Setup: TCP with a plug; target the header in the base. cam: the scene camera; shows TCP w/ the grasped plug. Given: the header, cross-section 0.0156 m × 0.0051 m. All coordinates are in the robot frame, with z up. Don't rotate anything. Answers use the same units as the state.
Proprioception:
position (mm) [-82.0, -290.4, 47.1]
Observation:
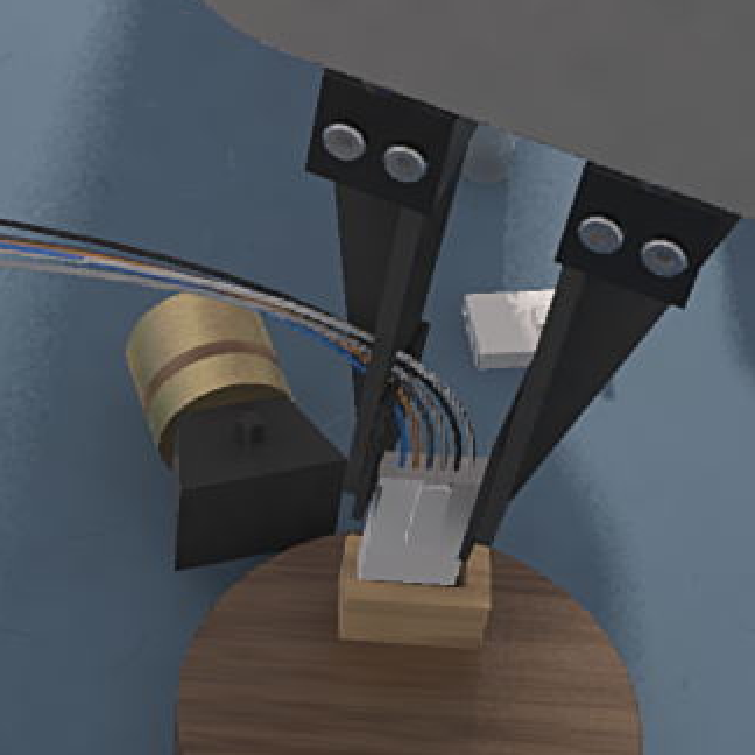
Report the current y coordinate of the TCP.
-290.4
